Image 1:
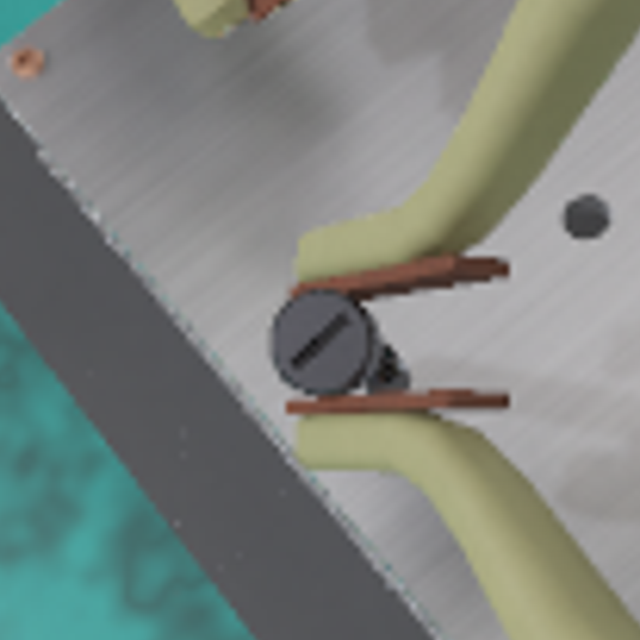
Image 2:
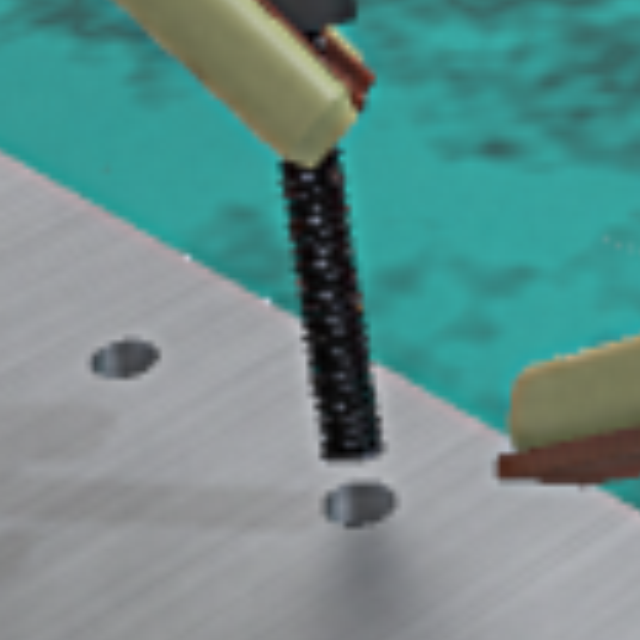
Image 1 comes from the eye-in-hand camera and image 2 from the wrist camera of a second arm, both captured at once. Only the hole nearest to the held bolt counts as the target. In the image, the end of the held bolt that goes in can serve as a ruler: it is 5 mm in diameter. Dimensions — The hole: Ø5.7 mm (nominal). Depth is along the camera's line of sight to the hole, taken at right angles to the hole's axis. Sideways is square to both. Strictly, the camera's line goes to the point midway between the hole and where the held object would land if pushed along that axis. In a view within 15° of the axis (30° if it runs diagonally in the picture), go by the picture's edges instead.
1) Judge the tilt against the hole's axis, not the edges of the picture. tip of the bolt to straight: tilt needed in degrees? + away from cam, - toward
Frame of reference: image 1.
-19.0°
